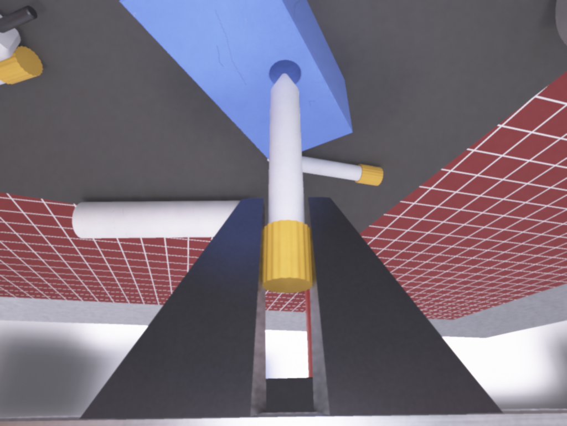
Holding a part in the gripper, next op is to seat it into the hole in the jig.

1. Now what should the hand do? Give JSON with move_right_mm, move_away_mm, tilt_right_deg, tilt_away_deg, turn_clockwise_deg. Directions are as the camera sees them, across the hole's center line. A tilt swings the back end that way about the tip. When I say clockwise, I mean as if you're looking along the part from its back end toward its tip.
{"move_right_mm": 0.2, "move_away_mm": 0.3, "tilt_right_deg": 0, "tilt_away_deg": 0, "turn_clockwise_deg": 0}
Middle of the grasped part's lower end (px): (284, 76)
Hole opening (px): (285, 74)
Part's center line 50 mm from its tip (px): (286, 196)
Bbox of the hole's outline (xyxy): [269, 60, 301, 88]
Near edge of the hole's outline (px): (284, 60)
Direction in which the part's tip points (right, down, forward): [-0.01, -0.87, 0.50]
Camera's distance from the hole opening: 12.6 cm
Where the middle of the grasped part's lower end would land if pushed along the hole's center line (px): (284, 74)
